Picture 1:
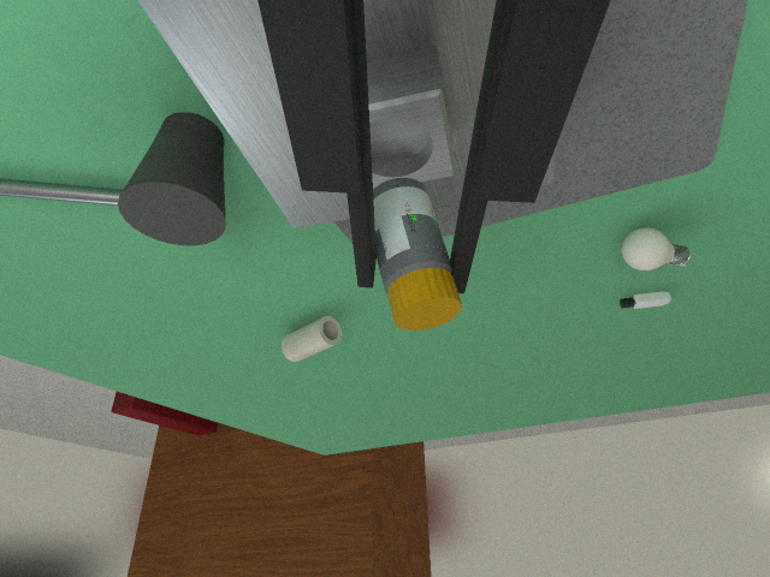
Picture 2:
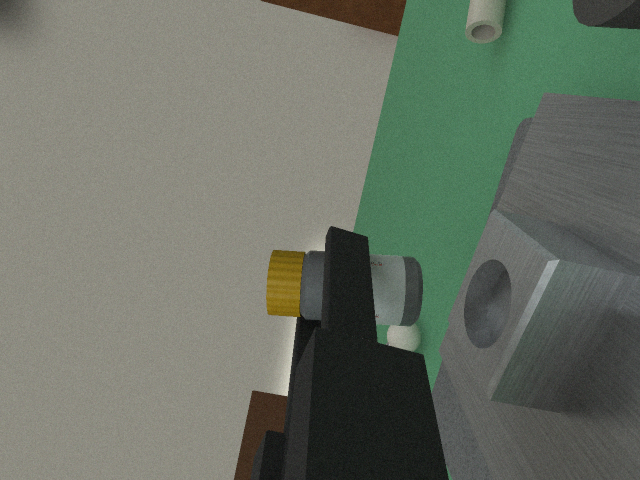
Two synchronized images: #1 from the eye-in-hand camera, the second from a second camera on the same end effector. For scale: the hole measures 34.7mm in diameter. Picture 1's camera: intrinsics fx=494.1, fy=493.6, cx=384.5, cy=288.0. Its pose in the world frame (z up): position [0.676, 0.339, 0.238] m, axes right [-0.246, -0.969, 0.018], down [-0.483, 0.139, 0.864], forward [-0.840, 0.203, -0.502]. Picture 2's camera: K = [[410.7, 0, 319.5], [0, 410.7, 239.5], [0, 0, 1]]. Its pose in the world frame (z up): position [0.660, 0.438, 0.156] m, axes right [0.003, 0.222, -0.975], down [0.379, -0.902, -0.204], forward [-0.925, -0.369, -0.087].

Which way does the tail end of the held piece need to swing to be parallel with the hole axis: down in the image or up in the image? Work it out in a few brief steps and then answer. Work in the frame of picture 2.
Leading end at (416, 291)
50 mm back along its center line: (285, 282)
If it were straight, that would be at (286, 265)
The difference has a component of 17.9 px down in the image
At about 2.67 px/mm, that's 17.9 / 2.67 = 6.7 mm
Its tail end leans asin(6.7 / 50) = 8° that way, so its leading end points up in the image
=> up

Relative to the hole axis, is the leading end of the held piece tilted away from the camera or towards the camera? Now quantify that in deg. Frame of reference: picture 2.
7° towards

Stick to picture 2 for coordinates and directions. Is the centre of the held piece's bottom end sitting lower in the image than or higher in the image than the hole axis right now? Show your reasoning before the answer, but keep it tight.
Leading end at (416, 291), hole at (485, 303)
Gap along the axis ≈ 28.4 mm
Pushed straight in, it lands at (486, 305)
Its miss has a component of 2.4 px down in the image
Scale that way ≈ 2.59 px/mm
Offset = 2.4 / 2.59 = 0.9 mm
=> lower

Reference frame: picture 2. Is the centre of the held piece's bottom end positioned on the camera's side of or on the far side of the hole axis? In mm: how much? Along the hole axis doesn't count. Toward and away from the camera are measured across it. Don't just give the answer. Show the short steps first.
Picture 2: leading end at (416, 291), hole at (485, 303)
Picture 1: leading end at (395, 196), hole at (393, 149)
Let g be the gap along the axis, d the offset away from picture 2's camera, and s the offset downward in picture 2
s ≈ 0.9 mm
In picture 2 it looks 24.5 mm out along the axis: 0.88 g + 0.47 d = 24.5
In picture 1 it looks -0.1 mm across the axis (right is positive): 0.61 d + 0.79 s = -0.1
Solving: g = 28.6 mm, d = -1.3 mm
=> 1.3 mm to the camera's side
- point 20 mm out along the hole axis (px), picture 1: (394, 183)
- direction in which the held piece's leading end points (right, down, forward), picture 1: [-0.20, -0.85, 0.48]
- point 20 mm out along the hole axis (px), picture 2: (436, 293)
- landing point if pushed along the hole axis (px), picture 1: (393, 146)

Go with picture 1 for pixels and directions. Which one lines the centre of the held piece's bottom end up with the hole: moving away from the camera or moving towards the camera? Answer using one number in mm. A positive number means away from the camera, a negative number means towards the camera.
1.6

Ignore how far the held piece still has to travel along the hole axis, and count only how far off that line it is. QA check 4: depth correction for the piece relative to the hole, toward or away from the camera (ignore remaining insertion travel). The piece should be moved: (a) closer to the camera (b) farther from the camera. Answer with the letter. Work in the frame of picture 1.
b
